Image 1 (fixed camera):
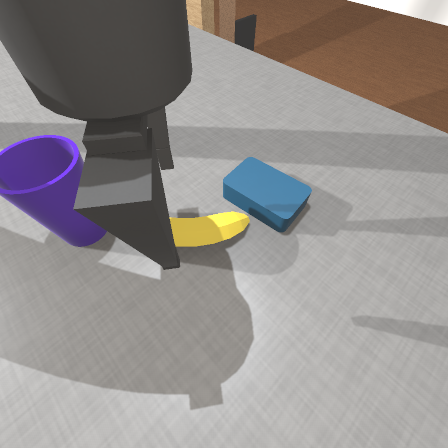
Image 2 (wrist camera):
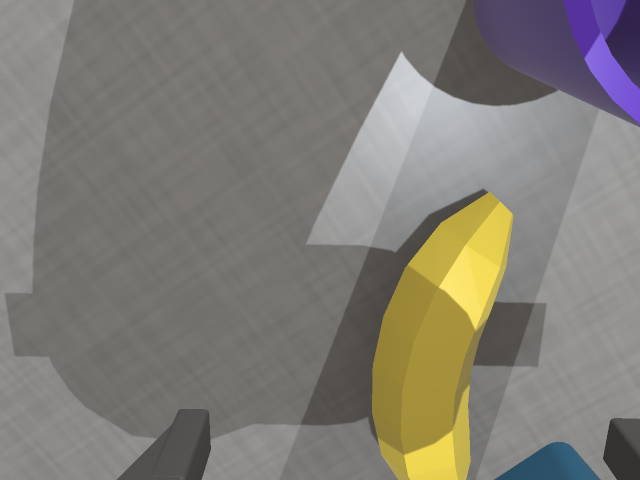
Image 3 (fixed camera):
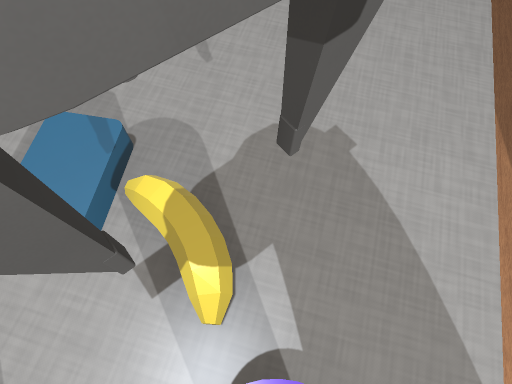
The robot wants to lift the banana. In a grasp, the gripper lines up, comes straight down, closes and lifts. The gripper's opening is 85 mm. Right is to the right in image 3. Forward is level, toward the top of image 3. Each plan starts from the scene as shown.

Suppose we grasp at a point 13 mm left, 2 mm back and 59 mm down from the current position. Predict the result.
It's held firmly, and lifts cleanly.

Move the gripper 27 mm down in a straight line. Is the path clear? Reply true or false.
true

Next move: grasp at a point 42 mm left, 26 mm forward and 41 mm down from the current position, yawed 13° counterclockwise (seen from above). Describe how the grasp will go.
The fingers miss it, and close on air.

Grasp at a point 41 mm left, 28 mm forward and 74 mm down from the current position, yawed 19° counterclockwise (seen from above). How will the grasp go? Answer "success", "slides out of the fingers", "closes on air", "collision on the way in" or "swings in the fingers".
collision on the way in

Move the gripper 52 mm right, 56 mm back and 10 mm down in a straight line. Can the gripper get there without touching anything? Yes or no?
No

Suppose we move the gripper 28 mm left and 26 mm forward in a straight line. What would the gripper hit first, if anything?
Nothing

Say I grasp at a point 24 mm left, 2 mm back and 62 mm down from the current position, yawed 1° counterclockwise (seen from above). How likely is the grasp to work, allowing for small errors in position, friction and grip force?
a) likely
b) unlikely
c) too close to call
a

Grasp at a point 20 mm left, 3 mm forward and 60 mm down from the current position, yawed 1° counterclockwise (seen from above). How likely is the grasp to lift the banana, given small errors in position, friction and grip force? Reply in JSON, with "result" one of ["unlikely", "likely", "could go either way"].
{"result": "likely"}
